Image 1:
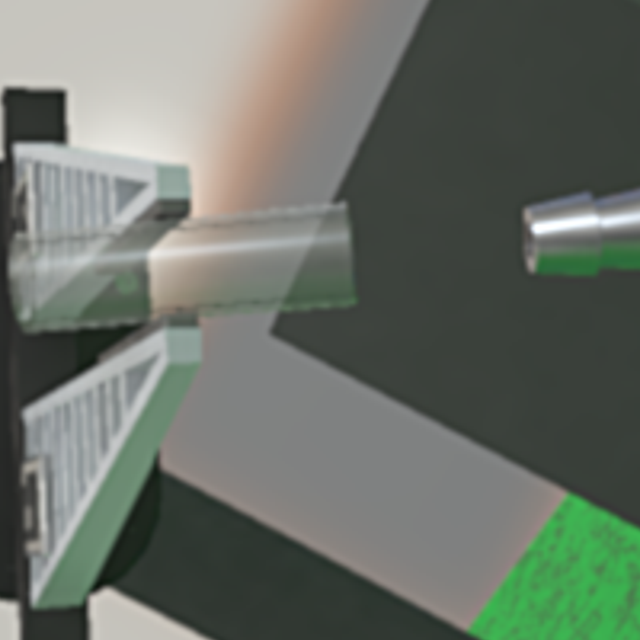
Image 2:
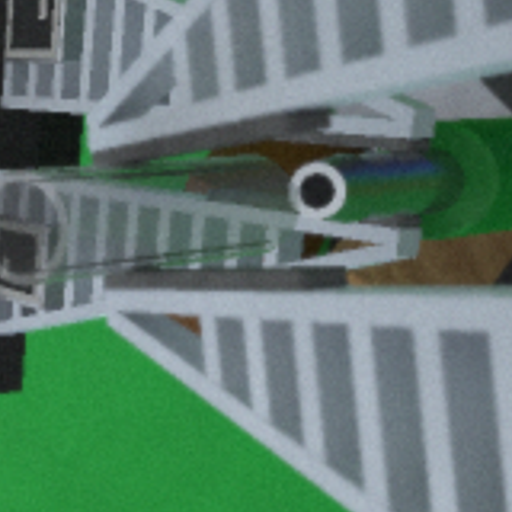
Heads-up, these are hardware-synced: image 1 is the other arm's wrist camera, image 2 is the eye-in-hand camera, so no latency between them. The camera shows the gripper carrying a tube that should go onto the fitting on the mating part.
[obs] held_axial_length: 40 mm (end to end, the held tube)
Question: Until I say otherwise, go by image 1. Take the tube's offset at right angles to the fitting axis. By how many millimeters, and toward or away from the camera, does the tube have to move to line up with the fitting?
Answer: 3.4 mm toward the camera.
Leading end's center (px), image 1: (351, 253)
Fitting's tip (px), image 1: (529, 240)
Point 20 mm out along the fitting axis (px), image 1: (354, 256)
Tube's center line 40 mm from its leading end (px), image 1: (25, 282)
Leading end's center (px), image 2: (251, 205)
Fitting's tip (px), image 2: (316, 191)
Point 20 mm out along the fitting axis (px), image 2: (226, 199)
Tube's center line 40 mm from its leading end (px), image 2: (22, 228)
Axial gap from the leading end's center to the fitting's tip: 20.3 mm
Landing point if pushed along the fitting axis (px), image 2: (342, 196)
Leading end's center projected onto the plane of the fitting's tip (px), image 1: (524, 238)
